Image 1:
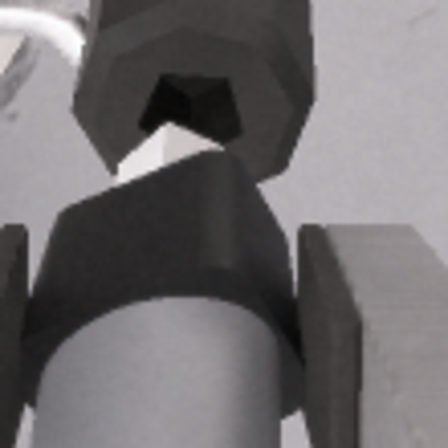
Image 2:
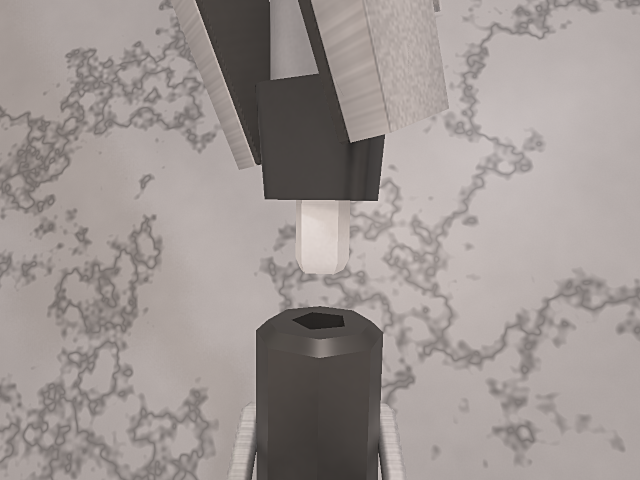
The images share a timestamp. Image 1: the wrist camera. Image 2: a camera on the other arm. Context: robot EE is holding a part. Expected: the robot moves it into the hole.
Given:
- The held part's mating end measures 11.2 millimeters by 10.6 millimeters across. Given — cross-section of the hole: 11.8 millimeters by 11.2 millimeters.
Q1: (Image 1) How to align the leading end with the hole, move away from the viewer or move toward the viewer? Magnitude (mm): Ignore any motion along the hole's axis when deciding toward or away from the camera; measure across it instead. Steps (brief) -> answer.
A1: Image 1: leading end at (176, 161), hole at (191, 115)
Image 2: leading end at (321, 270), hole at (320, 320)
Let g be the gap along the axis, d the offset away from image 1's camera, and s the offset to the right in image 1
s ≈ -1.3 mm
In image 1 it looks 4.8 mm out along the axis: 0.51 g + 0.86 d + 0.01 s = 4.8
In image 2 it looks 10.1 mm out along the axis: 0.95 g + 0.19 d + 0.25 s = 10.1
Solving: g = 11.2 mm, d = -1.0 mm
Answer: away, 1.0 mm

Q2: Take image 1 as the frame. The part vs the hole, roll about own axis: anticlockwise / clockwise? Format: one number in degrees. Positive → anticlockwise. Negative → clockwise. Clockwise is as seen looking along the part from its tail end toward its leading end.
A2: -23

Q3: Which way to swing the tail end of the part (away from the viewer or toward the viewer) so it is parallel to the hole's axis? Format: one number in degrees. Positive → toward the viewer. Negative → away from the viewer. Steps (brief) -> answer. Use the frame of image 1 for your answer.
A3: Leading end at (176, 161)
30 mm back along its center line: (161, 340)
If it were straight, that would be at (163, 342)
The difference has a component of 2.4 px toward the viewer
At about 8.97 px/mm, that's 2.4 / 8.97 = 0.3 mm
Its tail end leans asin(0.3 / 30) = 1° that way, so its leading end points away from the viewer
Answer: -1
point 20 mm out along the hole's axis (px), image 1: (185, 218)
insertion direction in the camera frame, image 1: [0.04, -0.50, 0.87]
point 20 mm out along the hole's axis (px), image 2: (322, 226)
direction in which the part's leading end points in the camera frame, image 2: [-0.02, 0.99, 0.12]
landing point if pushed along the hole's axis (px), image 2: (320, 322)
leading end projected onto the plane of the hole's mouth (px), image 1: (180, 106)

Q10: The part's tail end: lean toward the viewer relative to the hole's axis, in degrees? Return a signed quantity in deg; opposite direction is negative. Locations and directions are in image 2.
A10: 1
